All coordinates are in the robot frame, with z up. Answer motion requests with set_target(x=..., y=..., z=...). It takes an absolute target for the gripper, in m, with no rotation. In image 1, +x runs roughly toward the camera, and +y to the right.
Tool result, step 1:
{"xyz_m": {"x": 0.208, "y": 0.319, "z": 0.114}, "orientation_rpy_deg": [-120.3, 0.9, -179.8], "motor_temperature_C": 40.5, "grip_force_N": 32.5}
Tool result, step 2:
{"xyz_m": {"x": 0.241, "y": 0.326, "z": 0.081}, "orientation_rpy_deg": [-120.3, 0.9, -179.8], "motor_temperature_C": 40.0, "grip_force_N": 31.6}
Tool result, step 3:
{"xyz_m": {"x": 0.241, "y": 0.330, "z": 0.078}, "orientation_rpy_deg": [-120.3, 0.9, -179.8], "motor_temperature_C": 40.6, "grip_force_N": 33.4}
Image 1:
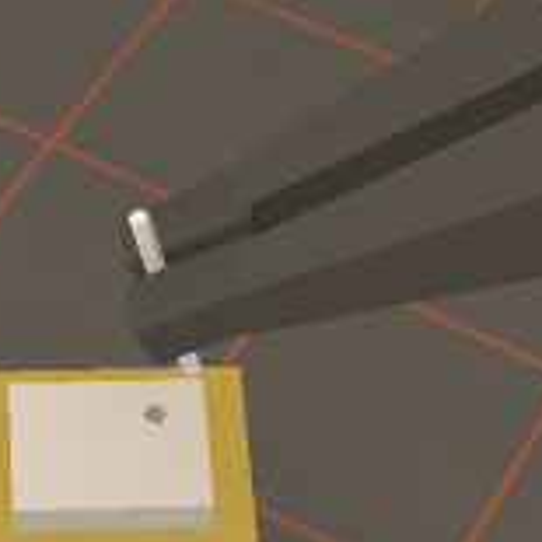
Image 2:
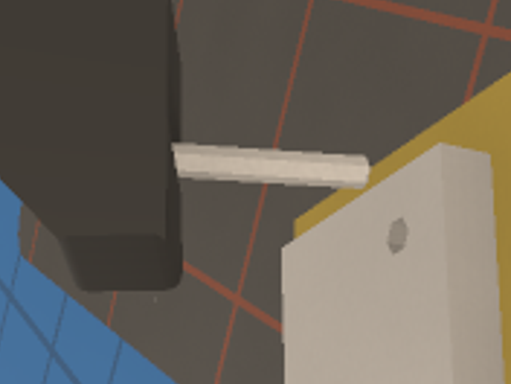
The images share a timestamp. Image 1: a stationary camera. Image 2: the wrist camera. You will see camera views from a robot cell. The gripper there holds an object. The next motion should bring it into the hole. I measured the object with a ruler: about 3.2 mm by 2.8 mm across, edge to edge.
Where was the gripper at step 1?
{"x": 0.208, "y": 0.319, "z": 0.114}
